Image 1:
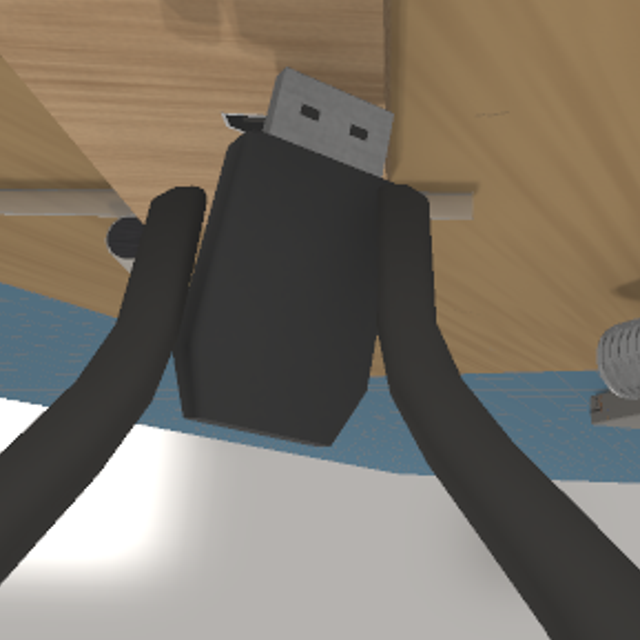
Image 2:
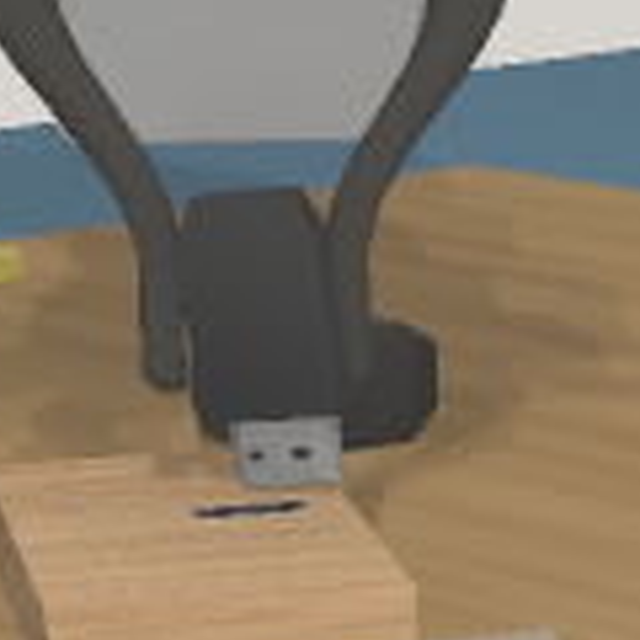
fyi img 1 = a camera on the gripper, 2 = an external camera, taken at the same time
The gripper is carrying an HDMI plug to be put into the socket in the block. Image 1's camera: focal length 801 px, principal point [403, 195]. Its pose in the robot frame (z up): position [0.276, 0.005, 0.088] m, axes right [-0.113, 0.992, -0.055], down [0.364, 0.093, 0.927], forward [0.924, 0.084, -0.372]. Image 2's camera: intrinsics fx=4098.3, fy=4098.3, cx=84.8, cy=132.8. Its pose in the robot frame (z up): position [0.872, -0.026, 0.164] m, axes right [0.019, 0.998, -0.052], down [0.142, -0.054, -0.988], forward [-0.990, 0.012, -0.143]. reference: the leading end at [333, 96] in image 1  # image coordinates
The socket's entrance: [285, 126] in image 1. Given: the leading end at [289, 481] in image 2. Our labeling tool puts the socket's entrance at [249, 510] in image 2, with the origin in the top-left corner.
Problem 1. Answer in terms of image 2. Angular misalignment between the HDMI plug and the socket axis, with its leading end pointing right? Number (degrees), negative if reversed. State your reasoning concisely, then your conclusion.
Leading end at [289, 481]
30 mm back along its center line: [254, 254]
If it were straight, that would be at [279, 251]
The difference has a component of 25.2 px left
At about 7.87 px/mm, that's 25.2 / 7.87 = 3.2 mm
Its rear end leans asin(3.2 / 30) = 6° that way, so its leading end points right
Answer: 6
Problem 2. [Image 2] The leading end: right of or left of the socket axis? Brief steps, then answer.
Leading end at [289, 481], socket at [249, 510]
Gap along the axis ≈ 0.8 mm
Pushed straight in, it lands at [289, 487]
Its miss has a component of 41.6 px right
Scale that way ≈ 7.88 px/mm
Offset = 41.6 / 7.88 = 5.3 mm
Answer: Right
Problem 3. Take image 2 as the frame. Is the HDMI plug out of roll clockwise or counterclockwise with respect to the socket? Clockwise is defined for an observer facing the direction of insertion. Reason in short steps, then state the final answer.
Across its leading end, its midline runs from [239, 484] to [340, 479]
Matched to the socket, that would run from [236, 491] to [342, 471]
So it's rolled about 31° clockwise
Answer: Clockwise
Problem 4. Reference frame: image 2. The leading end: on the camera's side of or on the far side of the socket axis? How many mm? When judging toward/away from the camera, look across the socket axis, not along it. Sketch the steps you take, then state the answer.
Image 2: leading end at [289, 481], socket at [249, 510]
Image 1: leading end at [333, 96], socket at [285, 126]
Let g be the gap along the axis, d the offset away from image 2's camera, and s the offset to the right in image 2
s ≈ 5.3 mm
In image 2 it looks 3.4 mm out along the axis: 0.97 g + 0.24 d = 3.4
In image 1 it looks -4.2 mm out along the axis: 0.9 g - 0.44 d - 0.01 s = -4.2
Solving: g = 0.8 mm, d = 11.0 mm
Answer: 11.0 mm to the far side
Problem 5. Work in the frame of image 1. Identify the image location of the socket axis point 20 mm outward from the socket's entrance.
[267, 278]
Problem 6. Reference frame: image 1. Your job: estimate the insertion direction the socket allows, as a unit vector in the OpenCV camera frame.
[0.05, -0.93, 0.37]
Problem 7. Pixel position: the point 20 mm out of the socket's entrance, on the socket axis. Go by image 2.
[241, 354]
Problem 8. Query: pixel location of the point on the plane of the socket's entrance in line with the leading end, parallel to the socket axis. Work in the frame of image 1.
[334, 90]
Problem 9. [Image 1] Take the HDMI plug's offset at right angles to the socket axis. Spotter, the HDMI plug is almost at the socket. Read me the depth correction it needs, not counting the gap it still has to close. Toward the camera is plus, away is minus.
-11.2 mm
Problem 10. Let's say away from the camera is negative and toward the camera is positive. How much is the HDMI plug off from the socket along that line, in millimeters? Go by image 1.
+11.2 mm
